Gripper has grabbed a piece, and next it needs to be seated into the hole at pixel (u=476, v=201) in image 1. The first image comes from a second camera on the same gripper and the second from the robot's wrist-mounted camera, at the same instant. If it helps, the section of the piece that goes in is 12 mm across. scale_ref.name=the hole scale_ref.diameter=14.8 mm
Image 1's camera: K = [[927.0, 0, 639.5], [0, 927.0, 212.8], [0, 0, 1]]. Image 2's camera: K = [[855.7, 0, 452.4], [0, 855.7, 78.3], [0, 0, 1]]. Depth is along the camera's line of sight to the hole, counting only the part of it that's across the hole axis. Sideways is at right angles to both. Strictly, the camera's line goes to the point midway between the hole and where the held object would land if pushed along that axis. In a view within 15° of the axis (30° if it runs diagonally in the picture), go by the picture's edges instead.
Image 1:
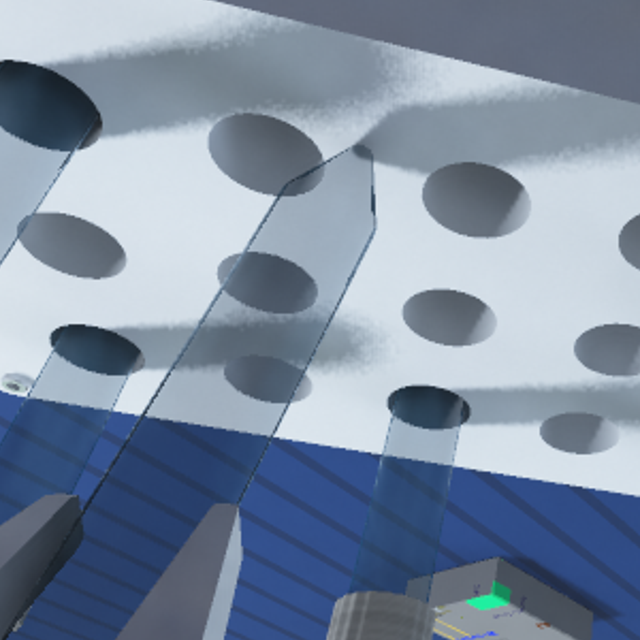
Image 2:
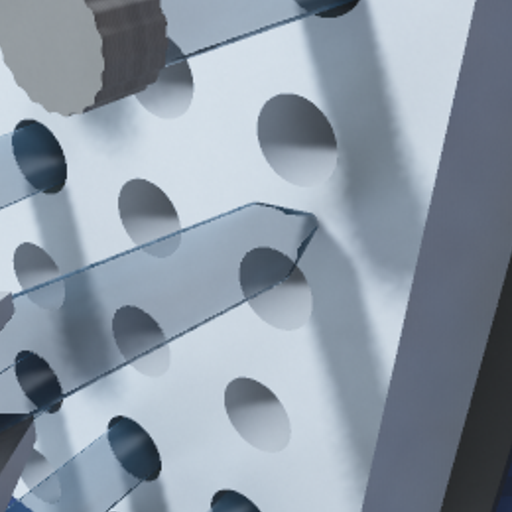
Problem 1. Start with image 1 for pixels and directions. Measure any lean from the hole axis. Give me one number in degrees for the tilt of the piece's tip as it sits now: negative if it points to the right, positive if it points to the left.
-8°

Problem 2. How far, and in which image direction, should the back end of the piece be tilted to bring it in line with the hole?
8° to the right

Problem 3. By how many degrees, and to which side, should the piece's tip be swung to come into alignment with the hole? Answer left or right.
8 degrees, left

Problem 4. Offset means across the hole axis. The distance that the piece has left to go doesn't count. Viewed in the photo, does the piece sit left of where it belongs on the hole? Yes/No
Yes

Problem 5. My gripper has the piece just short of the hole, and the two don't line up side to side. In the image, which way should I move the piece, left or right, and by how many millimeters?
Right, 15.9 mm

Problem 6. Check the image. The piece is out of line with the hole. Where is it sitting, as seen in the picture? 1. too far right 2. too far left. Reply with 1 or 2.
2

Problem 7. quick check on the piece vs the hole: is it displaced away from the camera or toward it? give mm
toward the camera, 3.7 mm

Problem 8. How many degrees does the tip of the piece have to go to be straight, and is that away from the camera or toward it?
3°, away from the camera
